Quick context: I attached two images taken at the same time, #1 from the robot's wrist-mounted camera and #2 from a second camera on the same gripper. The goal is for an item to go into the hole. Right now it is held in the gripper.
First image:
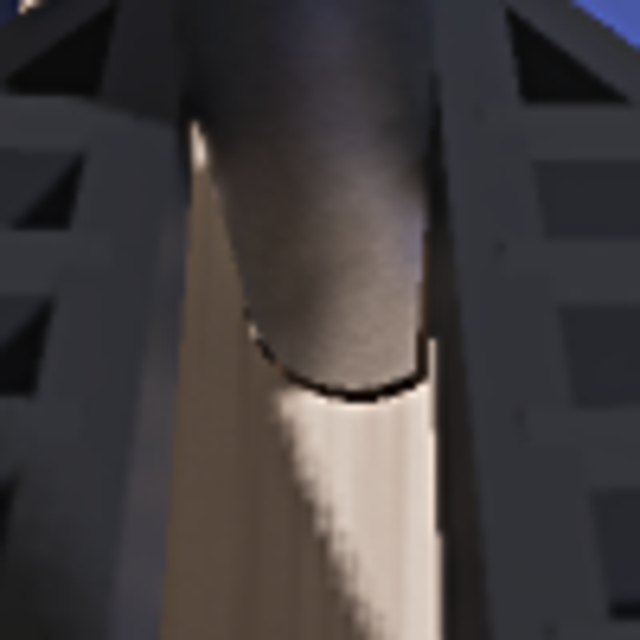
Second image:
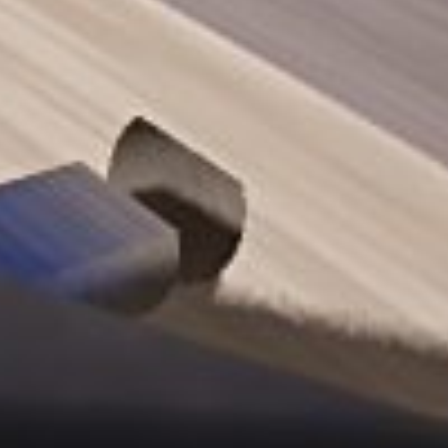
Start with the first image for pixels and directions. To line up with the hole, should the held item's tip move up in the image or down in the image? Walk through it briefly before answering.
Leading end at [353, 287], hole at [358, 292]
Gap along the axis ≈ 7.9 mm
Pushed straight in, it lands at [350, 316]
Its miss has a component of 23.6 px down in the image
Scale that way ≈ 15.16 px/mm
Offset = 23.6 / 15.16 = 1.6 mm
Answer: up

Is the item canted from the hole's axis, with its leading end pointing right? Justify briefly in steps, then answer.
Leading end at [353, 287]
30 mm back along its center line: [342, 121]
If it were straight, that would be at [371, 132]
The difference has a component of 29.2 px left
At about 22.43 px/mm, that's 29.2 / 22.43 = 1.3 mm
Its rear end leans asin(1.3 / 30) = 2° that way, so its leading end points right
Answer: yes

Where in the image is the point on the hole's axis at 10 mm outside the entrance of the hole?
[363, 253]

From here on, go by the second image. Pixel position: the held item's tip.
[119, 233]

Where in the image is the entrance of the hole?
[173, 197]

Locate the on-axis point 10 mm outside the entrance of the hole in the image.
[87, 223]

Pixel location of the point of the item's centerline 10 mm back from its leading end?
[20, 268]

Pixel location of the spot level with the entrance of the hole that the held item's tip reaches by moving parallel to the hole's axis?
[186, 212]

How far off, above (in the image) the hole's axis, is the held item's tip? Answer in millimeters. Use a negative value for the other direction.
-1.4

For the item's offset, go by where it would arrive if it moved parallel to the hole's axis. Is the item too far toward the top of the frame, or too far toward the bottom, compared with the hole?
Too far toward the bottom
